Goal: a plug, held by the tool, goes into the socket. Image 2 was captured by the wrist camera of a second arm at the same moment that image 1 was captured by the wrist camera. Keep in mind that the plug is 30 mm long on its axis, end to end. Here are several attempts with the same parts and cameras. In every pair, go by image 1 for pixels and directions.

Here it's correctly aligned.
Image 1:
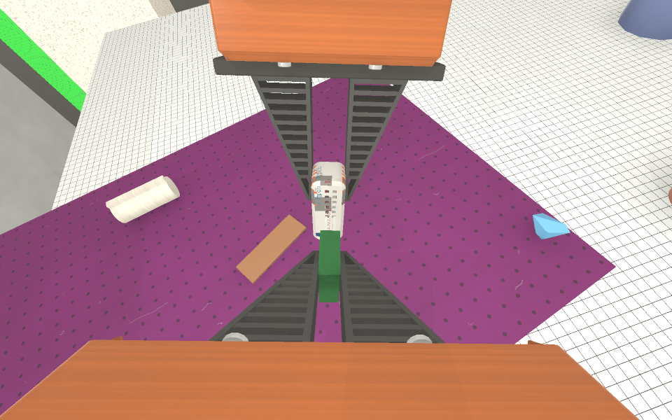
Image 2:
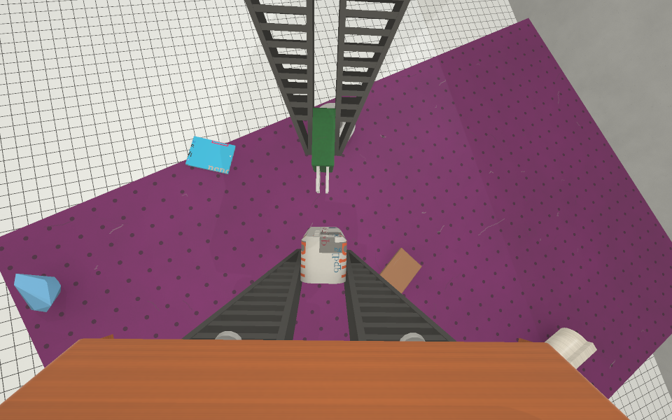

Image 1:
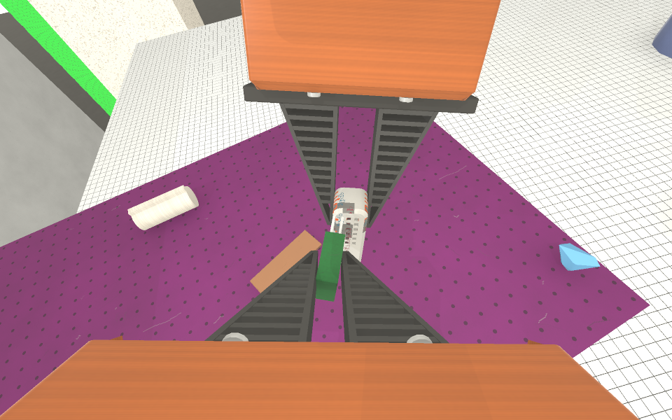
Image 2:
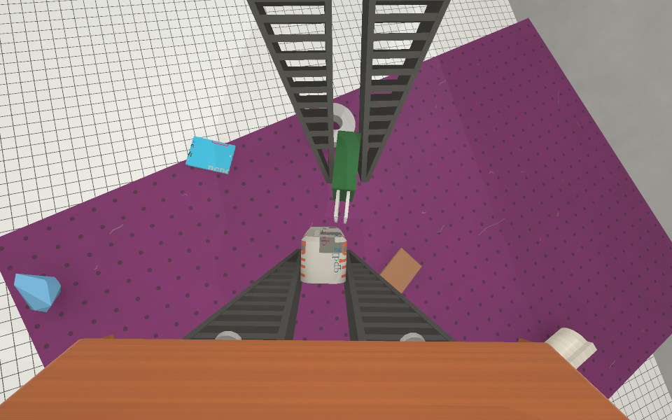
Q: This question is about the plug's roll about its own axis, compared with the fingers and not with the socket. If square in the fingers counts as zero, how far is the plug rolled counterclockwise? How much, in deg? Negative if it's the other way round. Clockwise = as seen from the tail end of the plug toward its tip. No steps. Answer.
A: -2

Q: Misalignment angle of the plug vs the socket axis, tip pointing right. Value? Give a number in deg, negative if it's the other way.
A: 5
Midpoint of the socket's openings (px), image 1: (351, 231)
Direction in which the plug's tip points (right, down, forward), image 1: [0.15, -0.81, 0.57]

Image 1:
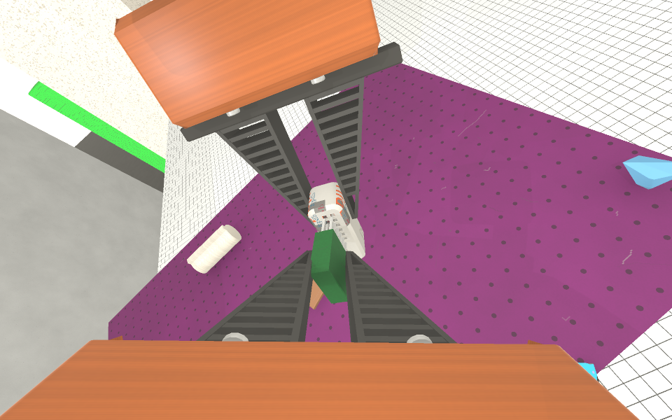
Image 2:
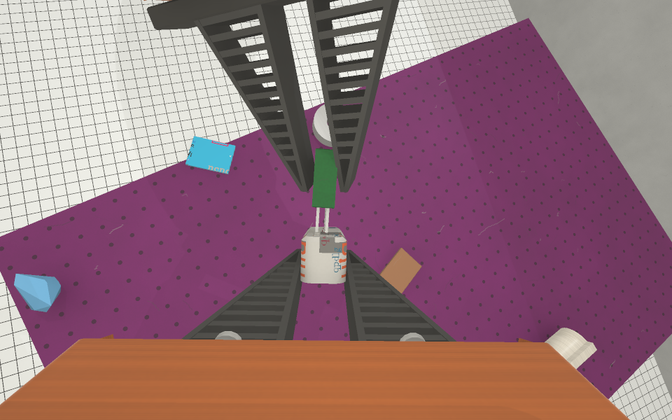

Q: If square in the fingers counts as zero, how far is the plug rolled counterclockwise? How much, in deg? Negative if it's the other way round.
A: 23

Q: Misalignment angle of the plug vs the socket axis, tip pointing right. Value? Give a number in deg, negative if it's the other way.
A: 4
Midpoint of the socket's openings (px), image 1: (335, 228)
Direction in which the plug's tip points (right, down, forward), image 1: [0.07, -0.67, 0.74]

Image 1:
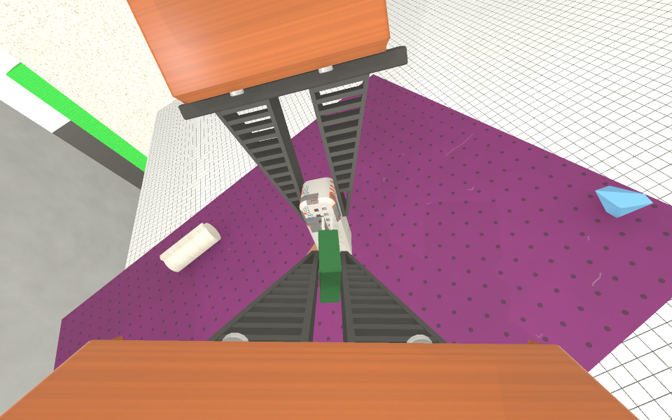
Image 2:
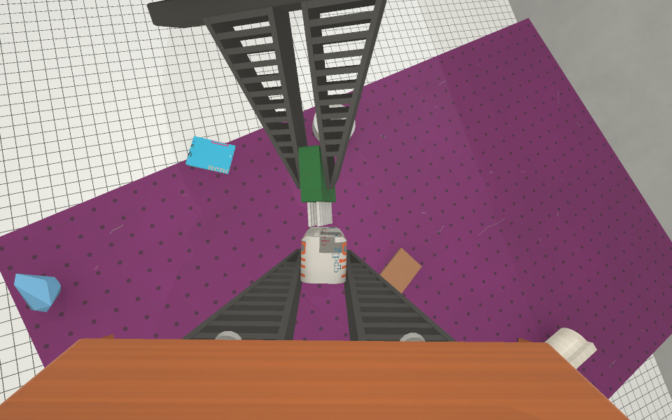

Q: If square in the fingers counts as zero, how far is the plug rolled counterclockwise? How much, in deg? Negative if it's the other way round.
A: 0

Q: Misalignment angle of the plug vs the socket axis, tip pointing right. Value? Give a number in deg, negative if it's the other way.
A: -5
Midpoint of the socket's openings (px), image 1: (325, 223)
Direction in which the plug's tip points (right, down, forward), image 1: [-0.07, -0.68, 0.73]
